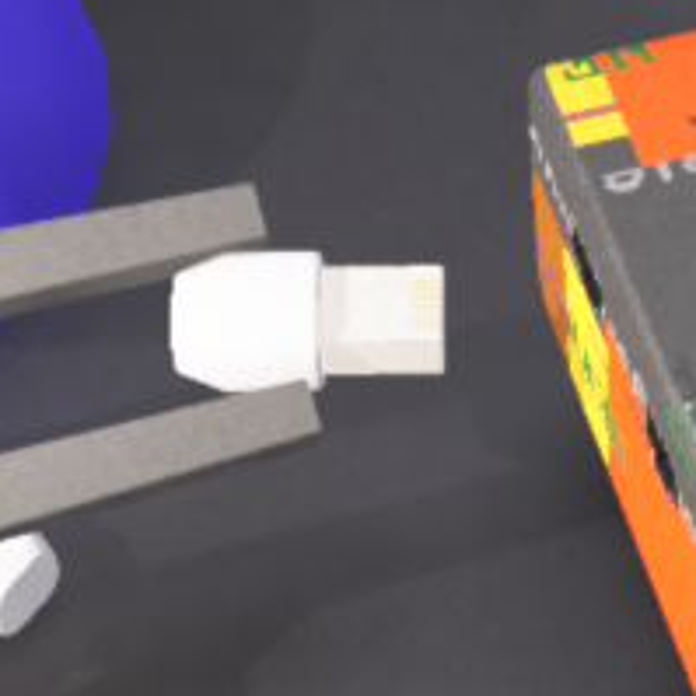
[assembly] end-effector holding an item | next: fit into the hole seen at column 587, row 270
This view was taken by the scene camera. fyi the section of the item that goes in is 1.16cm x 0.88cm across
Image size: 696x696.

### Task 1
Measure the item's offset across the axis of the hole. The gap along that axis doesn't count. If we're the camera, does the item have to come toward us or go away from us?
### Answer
toward us
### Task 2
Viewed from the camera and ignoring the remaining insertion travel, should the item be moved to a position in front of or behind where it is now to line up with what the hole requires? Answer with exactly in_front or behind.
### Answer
in_front
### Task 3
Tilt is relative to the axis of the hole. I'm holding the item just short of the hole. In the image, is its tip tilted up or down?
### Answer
Down
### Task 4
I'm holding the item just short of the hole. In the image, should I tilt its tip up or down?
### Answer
Up
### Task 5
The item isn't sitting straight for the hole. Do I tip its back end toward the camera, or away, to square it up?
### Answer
Toward
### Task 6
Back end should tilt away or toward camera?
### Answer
toward
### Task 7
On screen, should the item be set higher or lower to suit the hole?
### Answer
higher
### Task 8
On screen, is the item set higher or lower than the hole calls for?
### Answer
lower
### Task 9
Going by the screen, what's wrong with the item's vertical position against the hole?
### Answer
It's low
